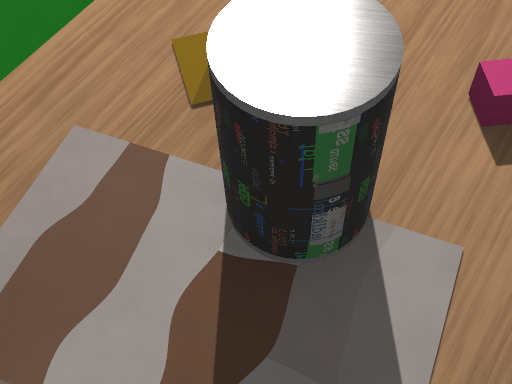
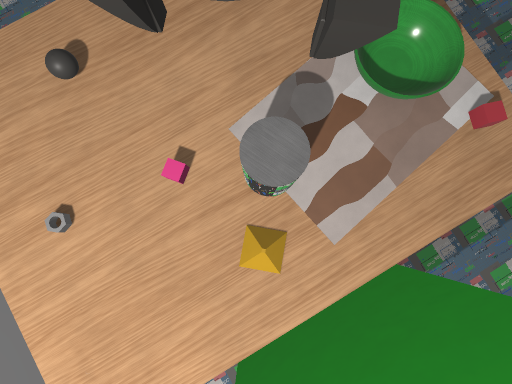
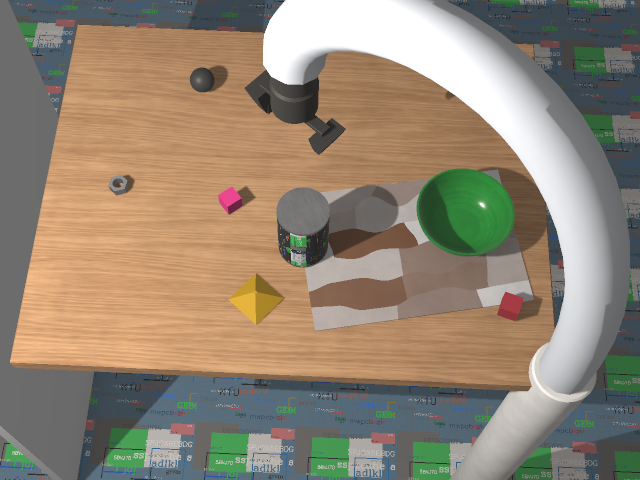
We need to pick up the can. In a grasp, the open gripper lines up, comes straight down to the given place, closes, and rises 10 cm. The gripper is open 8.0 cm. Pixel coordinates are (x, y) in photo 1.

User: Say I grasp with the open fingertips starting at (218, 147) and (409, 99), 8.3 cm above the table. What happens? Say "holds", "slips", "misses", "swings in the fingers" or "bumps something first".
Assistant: holds
